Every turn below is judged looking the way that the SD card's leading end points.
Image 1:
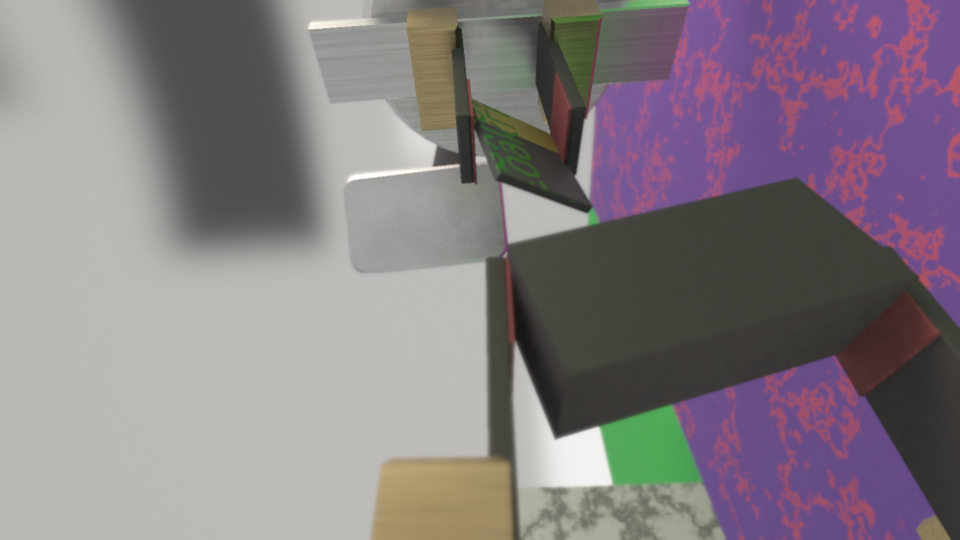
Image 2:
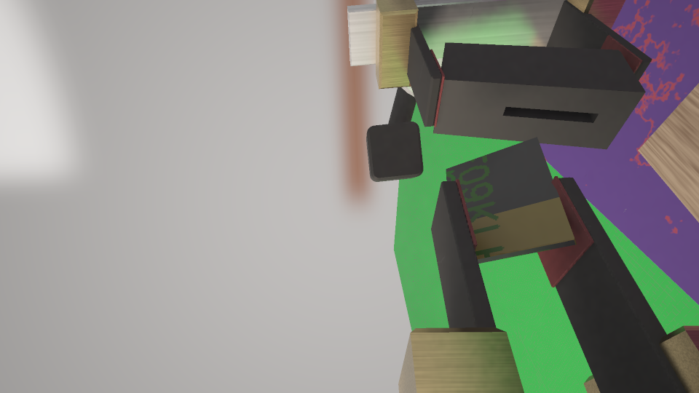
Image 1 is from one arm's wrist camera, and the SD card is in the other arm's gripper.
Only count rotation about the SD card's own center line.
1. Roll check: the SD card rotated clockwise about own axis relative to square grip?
no
